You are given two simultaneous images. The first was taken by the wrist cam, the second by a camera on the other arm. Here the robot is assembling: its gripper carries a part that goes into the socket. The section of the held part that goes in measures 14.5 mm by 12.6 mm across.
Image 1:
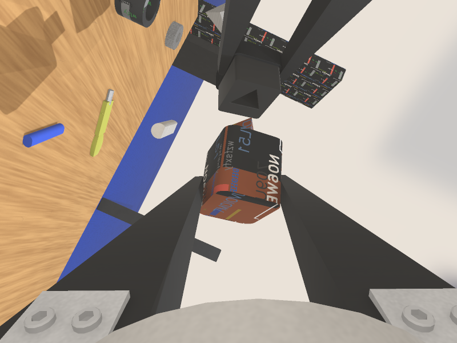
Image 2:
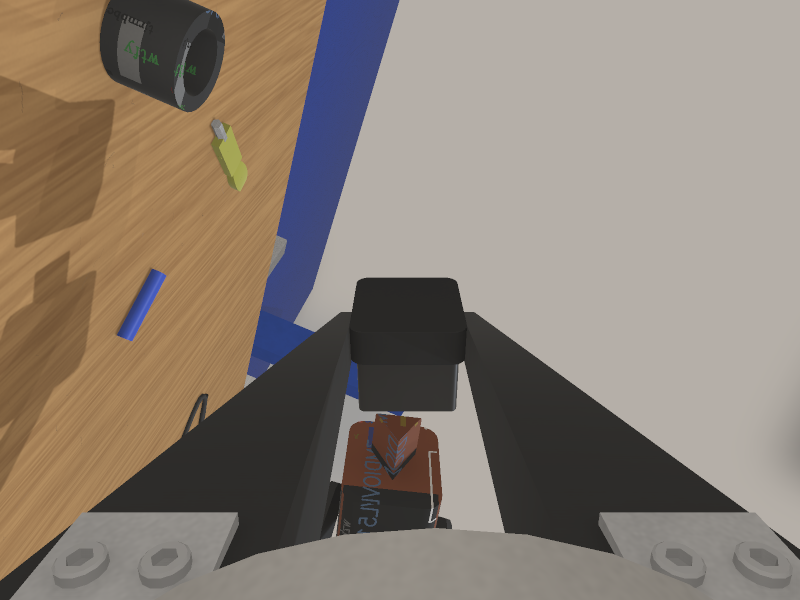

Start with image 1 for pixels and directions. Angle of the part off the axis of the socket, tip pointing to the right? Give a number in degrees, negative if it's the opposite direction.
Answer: 6

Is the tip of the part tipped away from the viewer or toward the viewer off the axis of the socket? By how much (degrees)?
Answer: Away, 4°

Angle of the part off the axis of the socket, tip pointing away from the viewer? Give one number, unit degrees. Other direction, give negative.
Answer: 4

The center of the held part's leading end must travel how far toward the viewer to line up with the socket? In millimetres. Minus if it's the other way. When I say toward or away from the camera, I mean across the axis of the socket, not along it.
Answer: -1
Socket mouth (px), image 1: [248, 100]
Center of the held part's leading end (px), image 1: [245, 125]
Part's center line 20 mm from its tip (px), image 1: [241, 158]
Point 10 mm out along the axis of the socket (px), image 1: [248, 116]
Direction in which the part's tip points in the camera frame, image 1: [0.11, -0.89, 0.45]
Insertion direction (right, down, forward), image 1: [0.00, -0.92, 0.40]
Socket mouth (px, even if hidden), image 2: [407, 379]
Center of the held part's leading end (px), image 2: [398, 423]
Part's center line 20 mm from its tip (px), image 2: [391, 472]
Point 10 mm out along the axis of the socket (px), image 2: [406, 407]
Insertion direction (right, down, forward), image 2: [0.00, -0.89, -0.45]
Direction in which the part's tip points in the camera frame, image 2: [0.13, -0.89, -0.44]
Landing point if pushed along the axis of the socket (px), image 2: [398, 379]
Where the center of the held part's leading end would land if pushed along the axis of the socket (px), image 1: [244, 100]

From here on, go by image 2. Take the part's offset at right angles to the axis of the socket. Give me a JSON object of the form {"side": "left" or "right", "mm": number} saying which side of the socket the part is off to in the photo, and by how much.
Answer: {"side": "left", "mm": 2}

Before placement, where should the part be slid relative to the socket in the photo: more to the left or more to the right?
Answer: It should be slid more to the right.
